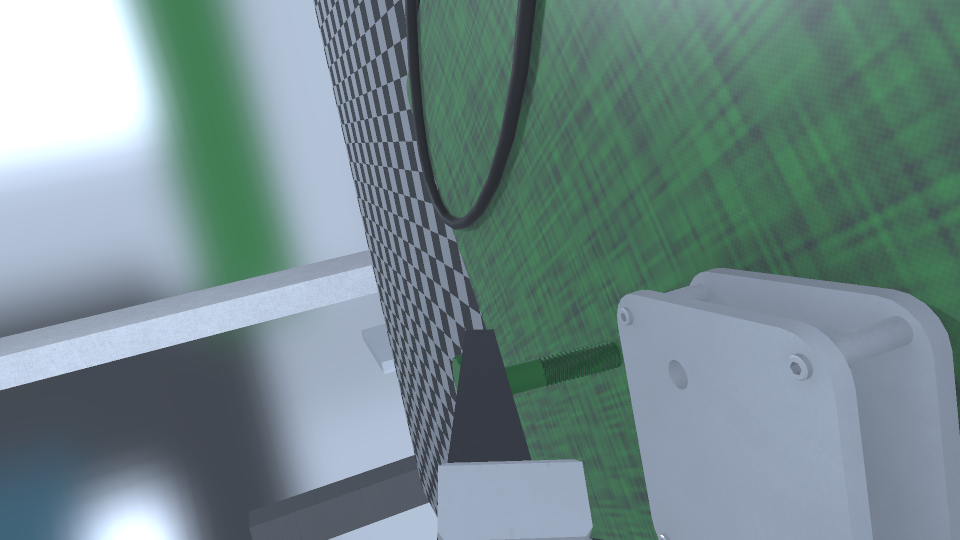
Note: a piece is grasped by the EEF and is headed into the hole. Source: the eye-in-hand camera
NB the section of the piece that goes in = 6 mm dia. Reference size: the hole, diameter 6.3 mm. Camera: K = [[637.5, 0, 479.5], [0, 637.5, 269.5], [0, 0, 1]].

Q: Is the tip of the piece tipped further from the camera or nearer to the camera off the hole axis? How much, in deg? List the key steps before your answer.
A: Tip at (616,353)
20 mm back along its center line: (525,376)
If it were straight, that would be at (529,381)
The difference has a component of 2.0 px further from the camera
At about 1.59 px/mm, that's 2.0 / 1.59 = 1.3 mm
Its tail end leans asin(1.3 / 20) = 4° that way, so its tip points nearer to the camera
Answer: 4 deg nearer
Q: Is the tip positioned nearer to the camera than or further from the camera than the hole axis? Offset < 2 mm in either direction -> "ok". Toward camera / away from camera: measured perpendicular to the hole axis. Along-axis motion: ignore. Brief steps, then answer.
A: Tip at (616,353), hole at (677,374)
Gap along the axis ≈ 10.0 mm
Pushed straight in, it lands at (657,339)
Its miss has a component of 6.7 px further from the camera
Scale that way ≈ 2.49 px/mm
Offset = 6.7 / 2.49 = 2.7 mm
Answer: Further
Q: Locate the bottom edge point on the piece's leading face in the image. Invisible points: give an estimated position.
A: (620,366)
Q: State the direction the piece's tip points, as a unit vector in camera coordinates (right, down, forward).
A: [0.95, -0.20, 0.22]
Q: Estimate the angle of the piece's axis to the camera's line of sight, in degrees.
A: 67
